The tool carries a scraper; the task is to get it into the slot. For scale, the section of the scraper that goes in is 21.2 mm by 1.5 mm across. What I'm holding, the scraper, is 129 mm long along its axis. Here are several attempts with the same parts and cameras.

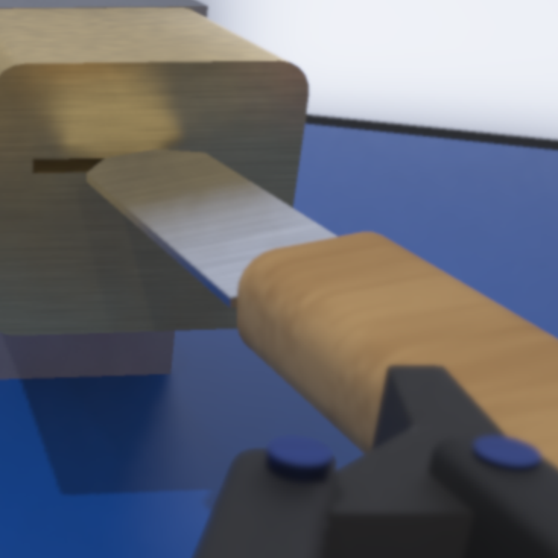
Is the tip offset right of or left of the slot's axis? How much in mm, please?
right, 6.1 mm

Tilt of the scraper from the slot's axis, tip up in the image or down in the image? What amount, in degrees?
0°

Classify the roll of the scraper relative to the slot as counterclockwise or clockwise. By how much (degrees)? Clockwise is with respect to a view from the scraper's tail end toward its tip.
counterclockwise, 7°

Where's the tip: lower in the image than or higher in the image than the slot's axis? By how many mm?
higher, 1.7 mm

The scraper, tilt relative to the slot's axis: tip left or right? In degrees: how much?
left, 6°

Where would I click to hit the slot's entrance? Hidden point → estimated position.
(94, 165)

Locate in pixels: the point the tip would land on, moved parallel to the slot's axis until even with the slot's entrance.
(129, 154)

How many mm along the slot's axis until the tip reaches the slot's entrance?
0.6 mm

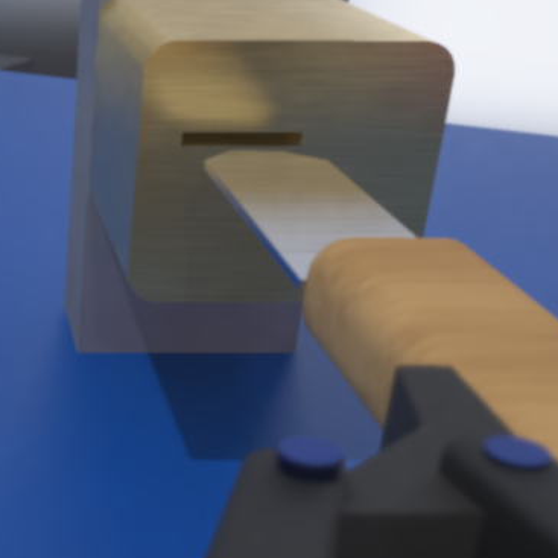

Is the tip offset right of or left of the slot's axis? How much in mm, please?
0.0 mm

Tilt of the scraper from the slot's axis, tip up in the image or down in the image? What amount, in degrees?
0°

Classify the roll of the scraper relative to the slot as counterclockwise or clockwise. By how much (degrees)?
0°

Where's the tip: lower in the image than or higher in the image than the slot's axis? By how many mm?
0.0 mm

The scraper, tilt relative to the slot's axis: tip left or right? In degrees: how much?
0°

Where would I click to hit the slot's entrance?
(241, 139)

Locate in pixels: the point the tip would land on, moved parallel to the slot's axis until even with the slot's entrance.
(241, 139)

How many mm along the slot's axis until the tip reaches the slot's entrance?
10.3 mm

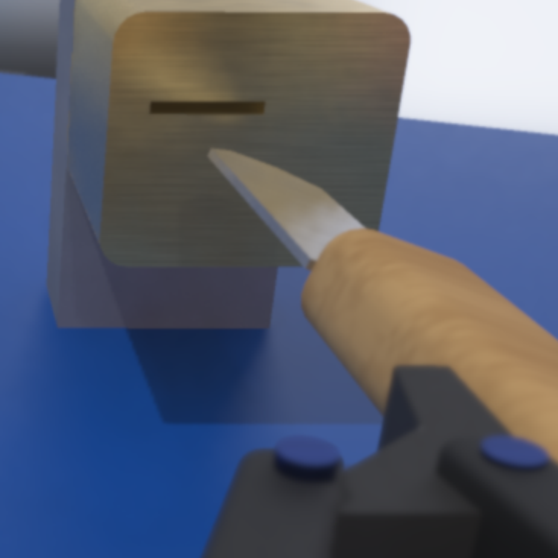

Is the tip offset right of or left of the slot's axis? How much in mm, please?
right, 4.2 mm

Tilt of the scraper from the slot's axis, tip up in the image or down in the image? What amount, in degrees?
0°

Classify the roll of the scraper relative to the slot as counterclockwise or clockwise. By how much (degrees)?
clockwise, 19°

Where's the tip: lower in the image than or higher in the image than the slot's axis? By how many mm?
lower, 5.0 mm

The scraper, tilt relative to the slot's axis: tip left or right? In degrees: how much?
0°

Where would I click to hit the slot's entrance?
(207, 107)

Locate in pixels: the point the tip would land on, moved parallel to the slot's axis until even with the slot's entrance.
(225, 133)

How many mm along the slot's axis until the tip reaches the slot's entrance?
22.5 mm

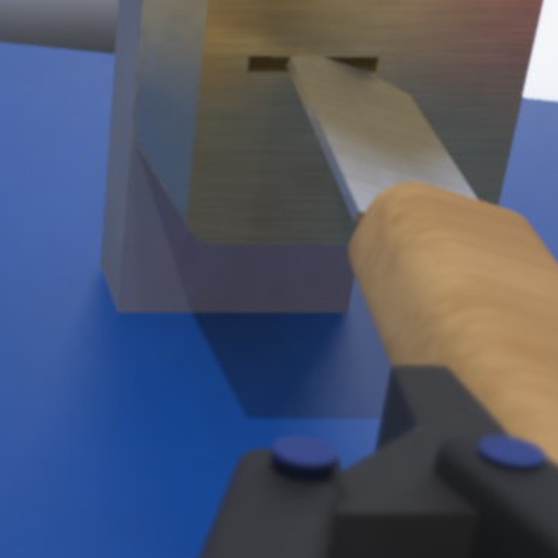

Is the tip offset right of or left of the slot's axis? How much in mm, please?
right, 4.3 mm

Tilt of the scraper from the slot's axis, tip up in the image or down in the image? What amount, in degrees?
up, 8°

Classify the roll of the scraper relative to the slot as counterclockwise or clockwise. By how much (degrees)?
clockwise, 16°

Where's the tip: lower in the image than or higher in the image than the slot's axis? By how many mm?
higher, 0.1 mm

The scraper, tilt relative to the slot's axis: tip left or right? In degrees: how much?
right, 6°

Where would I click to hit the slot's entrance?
(312, 64)

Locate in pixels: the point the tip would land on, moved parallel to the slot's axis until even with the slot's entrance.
(338, 63)

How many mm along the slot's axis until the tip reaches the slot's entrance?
1.0 mm

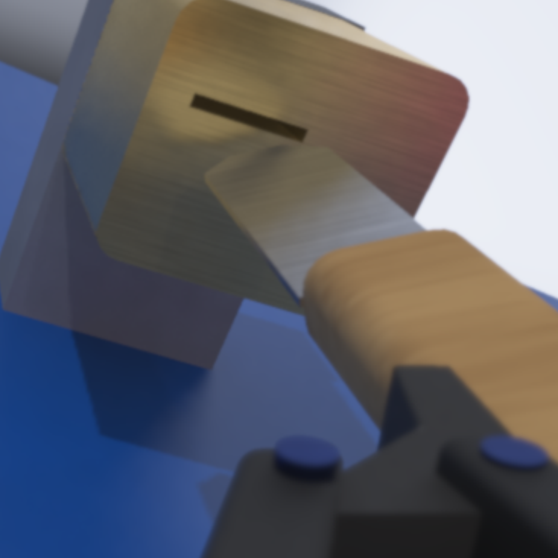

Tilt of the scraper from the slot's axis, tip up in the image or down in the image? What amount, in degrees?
0°

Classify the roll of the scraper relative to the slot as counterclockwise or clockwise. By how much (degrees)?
counterclockwise, 30°

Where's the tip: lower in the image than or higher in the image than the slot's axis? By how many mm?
lower, 4.8 mm

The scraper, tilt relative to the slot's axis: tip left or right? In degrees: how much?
0°

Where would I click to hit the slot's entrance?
(249, 118)

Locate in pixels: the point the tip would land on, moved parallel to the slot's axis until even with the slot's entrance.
(246, 144)

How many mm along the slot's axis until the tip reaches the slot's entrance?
6.0 mm

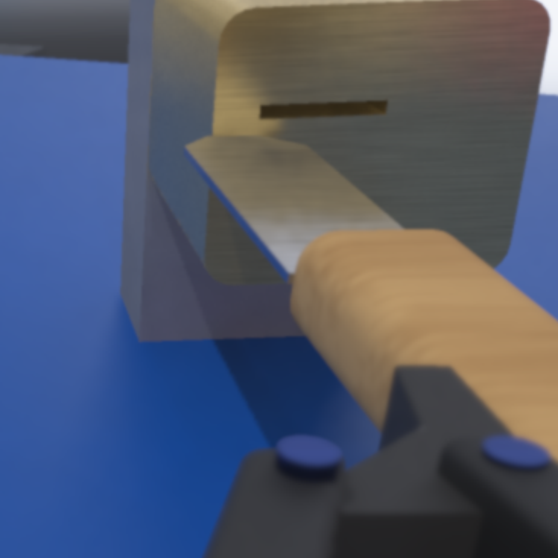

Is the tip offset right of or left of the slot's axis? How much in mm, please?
left, 15.4 mm

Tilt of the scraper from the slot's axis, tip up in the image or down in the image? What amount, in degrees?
up, 1°

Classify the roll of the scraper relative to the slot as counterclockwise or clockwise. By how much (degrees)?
clockwise, 2°

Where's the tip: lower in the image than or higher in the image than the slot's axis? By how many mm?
lower, 4.8 mm

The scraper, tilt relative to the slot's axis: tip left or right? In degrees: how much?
left, 2°

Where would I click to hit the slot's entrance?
(323, 109)

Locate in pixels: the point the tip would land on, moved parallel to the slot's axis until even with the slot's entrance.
(232, 137)

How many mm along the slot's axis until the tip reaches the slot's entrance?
0.3 mm

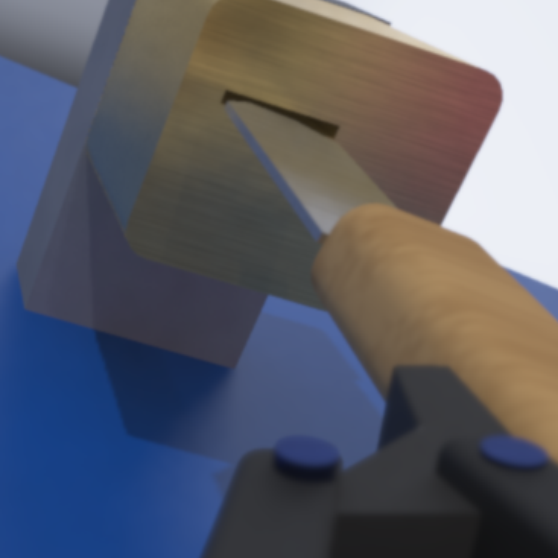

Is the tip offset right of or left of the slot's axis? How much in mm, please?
left, 3.0 mm

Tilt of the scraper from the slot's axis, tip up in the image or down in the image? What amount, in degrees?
up, 4°

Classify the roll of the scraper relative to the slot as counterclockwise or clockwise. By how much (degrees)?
clockwise, 3°

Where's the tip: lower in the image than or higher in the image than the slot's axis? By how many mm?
higher, 1.2 mm

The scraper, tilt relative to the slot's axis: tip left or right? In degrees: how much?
right, 1°

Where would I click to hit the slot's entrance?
(280, 114)

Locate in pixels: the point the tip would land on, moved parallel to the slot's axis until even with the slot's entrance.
(264, 108)

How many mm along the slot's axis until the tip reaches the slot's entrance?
4.4 mm

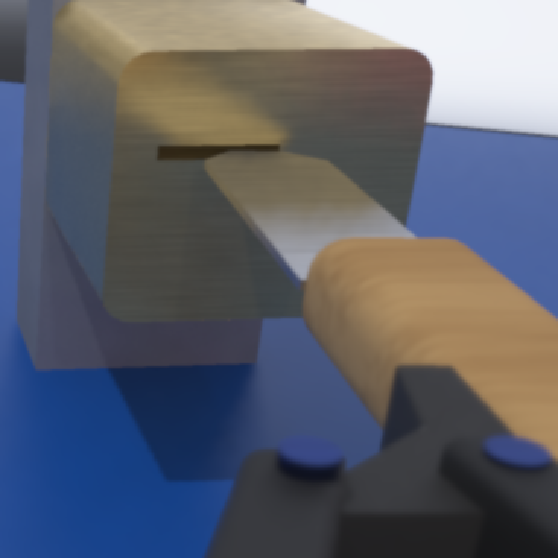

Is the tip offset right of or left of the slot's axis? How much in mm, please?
right, 6.4 mm

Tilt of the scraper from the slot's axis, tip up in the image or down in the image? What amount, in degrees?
0°

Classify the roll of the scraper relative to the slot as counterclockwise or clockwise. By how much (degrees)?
0°

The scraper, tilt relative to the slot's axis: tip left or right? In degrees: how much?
right, 5°

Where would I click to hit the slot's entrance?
(218, 152)

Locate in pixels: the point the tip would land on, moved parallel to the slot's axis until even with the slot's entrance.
(253, 151)

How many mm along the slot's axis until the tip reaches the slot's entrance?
0.7 mm
